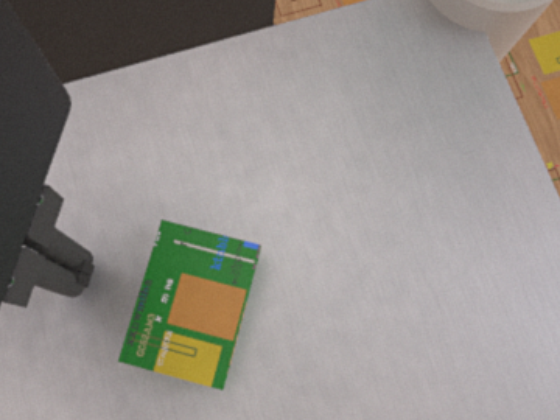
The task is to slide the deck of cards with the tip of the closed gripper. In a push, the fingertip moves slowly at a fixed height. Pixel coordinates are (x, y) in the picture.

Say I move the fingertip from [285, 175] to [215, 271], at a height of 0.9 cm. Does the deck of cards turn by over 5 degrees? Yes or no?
No
